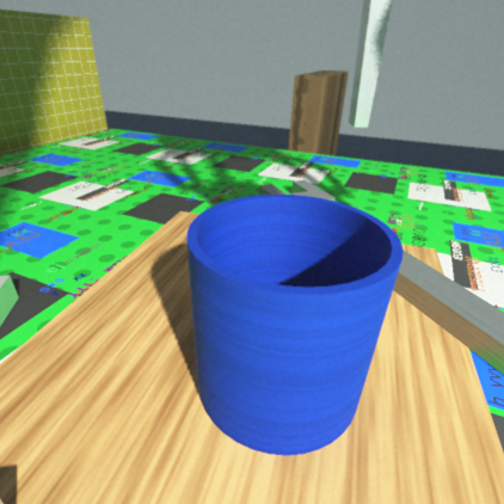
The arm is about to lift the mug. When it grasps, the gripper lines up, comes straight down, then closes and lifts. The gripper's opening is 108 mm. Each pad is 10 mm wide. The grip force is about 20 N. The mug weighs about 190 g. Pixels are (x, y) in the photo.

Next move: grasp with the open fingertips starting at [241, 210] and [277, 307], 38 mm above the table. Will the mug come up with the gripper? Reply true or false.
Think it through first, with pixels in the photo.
Way in: clear.
The fingers overlap it by 41 mm from their tips.
Width at the pads: 26 mm
Once gripped, the pads press on it head-on.
Weight: about 190 g
Center of mass: [275, 316], 32 mm horizontally from the middle of where it's gripped
The pads can hold that.
Answer: true
